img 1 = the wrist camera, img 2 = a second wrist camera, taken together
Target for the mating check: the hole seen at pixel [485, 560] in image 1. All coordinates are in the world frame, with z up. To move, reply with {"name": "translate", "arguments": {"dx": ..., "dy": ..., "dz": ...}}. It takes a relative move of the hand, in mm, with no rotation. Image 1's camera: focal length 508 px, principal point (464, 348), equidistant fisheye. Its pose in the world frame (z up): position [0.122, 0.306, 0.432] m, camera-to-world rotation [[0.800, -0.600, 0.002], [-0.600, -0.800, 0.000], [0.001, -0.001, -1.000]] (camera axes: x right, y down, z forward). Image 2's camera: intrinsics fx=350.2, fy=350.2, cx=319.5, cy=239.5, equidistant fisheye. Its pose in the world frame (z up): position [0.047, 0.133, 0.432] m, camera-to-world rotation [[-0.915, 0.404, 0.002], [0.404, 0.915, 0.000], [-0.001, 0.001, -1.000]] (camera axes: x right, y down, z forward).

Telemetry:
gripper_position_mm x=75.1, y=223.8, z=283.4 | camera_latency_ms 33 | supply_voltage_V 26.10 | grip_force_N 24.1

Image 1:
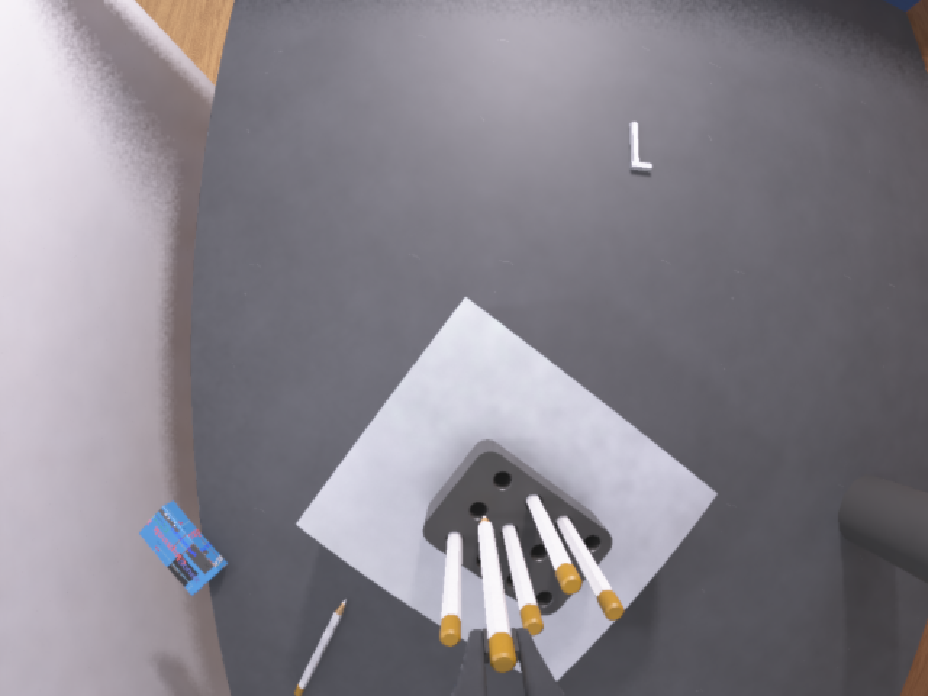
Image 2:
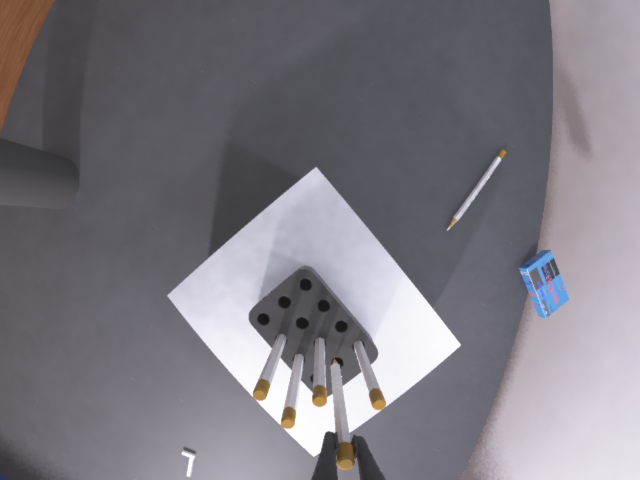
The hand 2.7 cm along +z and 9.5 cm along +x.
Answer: {"name": "translate", "arguments": {"dx": 95.0, "dy": 0.0, "dz": 27.0}}
